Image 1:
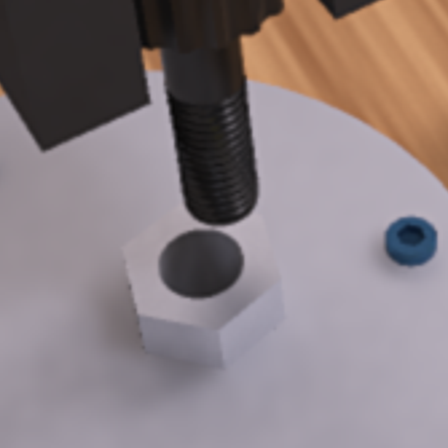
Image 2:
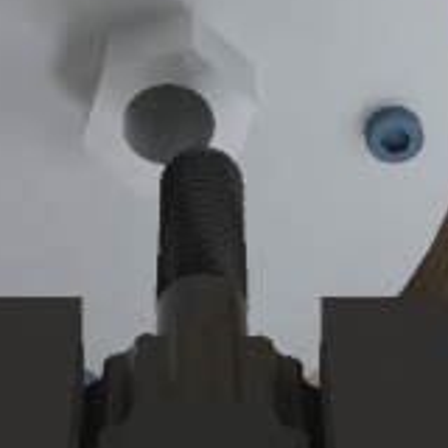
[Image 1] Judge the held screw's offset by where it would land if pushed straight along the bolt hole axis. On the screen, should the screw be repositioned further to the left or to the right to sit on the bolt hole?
It should be repositioned further to the left.
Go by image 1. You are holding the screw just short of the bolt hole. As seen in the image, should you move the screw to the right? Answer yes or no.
No
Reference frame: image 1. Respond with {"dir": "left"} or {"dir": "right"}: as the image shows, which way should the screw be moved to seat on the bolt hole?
{"dir": "left"}
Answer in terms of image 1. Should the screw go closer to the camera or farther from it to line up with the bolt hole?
Closer
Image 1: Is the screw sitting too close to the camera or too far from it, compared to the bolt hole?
Too far
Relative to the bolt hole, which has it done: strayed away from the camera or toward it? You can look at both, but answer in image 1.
away
